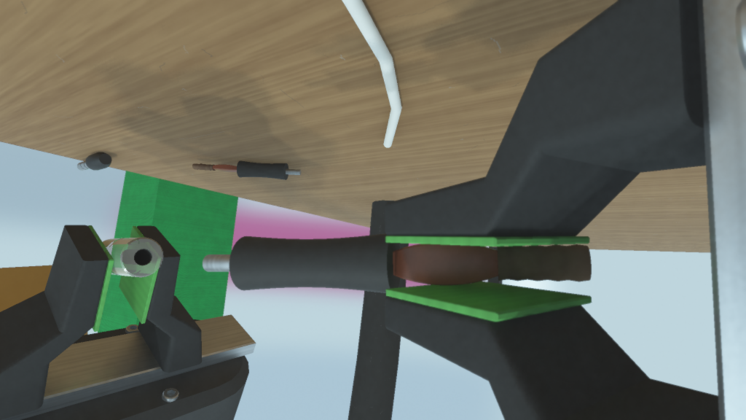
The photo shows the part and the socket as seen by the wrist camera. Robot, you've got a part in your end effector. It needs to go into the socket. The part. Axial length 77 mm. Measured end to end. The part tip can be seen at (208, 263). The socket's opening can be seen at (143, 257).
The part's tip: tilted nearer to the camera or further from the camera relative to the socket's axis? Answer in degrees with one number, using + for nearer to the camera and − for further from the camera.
21
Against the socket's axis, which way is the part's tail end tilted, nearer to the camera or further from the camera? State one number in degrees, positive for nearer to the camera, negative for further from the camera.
-21
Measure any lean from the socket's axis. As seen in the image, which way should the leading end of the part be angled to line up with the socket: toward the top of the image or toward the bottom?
top
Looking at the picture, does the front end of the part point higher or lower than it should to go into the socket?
lower
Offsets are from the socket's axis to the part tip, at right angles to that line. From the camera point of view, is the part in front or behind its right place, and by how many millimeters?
Behind, 0.6 mm
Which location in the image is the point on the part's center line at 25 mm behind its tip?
(307, 263)
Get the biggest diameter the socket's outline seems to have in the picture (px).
17
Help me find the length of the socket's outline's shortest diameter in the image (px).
15
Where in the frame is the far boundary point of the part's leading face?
(213, 263)
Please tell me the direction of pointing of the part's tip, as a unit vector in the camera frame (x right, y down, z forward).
[-0.96, 0.04, 0.29]
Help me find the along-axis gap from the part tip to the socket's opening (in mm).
33.4
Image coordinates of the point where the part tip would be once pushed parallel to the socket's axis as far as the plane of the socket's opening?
(145, 260)
